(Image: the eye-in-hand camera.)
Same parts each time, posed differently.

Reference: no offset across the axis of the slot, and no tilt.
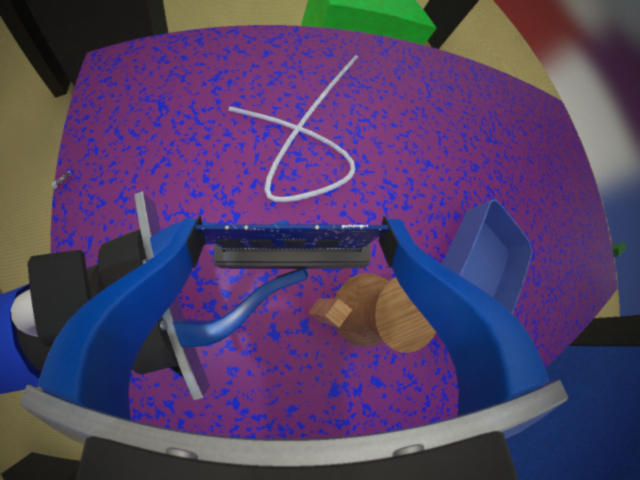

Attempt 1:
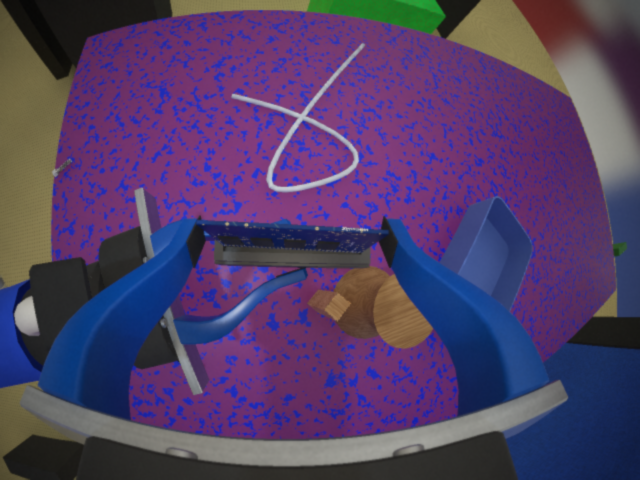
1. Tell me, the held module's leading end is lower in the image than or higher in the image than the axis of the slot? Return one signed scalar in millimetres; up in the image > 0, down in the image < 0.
0.8
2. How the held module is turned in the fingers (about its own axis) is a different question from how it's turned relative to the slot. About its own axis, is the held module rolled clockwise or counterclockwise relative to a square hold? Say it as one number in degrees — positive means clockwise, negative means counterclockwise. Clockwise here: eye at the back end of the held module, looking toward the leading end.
3
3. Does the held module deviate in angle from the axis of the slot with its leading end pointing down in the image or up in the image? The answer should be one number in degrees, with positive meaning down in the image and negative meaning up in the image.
4
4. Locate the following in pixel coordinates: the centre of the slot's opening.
(292, 250)
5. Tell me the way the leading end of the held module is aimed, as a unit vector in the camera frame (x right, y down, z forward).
[-0.05, 0.20, 0.98]
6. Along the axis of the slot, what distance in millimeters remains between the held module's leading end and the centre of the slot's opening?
Hard to tell when looking along the axis: roughly 0 to 15 mm. A side view would settle it.
